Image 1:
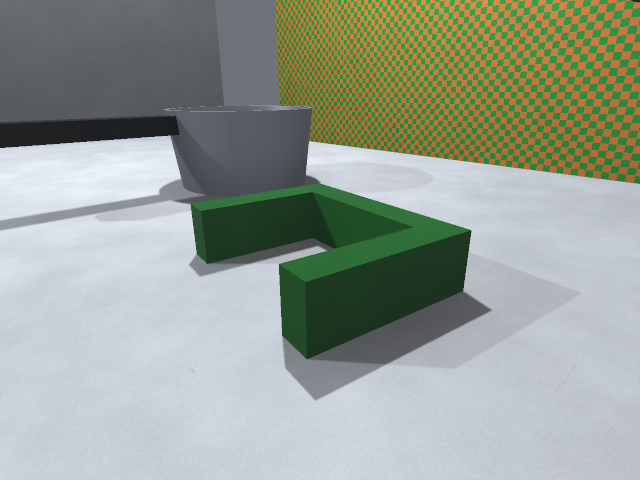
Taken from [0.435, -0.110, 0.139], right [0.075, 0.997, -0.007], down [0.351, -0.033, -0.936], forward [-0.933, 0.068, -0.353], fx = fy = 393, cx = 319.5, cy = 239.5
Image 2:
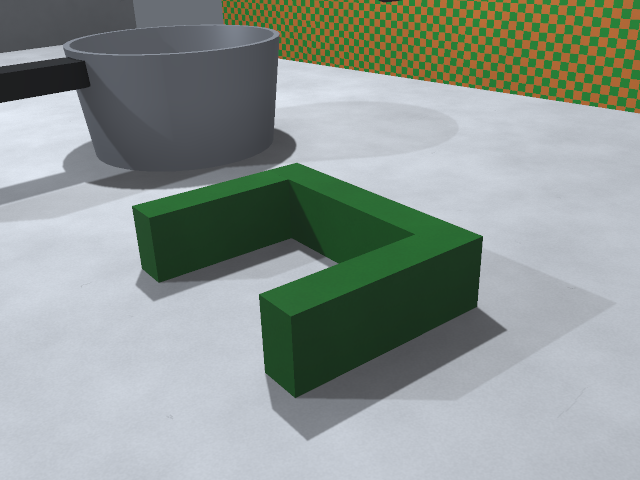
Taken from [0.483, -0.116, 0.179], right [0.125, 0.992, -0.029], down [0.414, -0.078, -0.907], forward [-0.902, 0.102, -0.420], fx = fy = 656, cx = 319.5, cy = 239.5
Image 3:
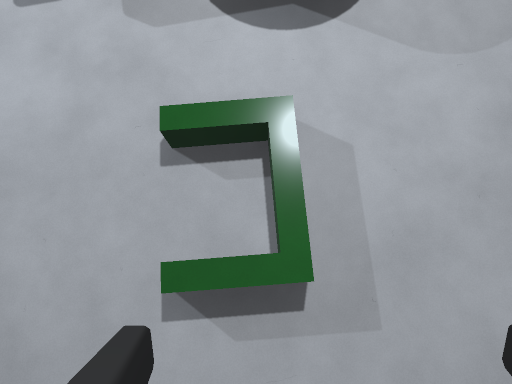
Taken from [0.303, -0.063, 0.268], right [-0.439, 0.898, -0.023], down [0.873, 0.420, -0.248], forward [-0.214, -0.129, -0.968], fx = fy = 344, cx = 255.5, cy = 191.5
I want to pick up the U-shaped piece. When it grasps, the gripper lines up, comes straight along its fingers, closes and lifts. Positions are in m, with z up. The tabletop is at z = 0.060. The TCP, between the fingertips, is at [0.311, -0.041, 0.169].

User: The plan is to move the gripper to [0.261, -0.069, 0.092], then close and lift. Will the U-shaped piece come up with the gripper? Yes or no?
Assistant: No

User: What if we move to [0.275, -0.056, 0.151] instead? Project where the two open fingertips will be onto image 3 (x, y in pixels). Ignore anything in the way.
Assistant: [182, 215] and [456, 211]

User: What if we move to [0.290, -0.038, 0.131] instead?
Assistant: [215, 279] and [461, 277]

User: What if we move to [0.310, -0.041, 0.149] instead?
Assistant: [172, 331] and [464, 329]

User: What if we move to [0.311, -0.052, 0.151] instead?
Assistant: [138, 318] and [432, 316]
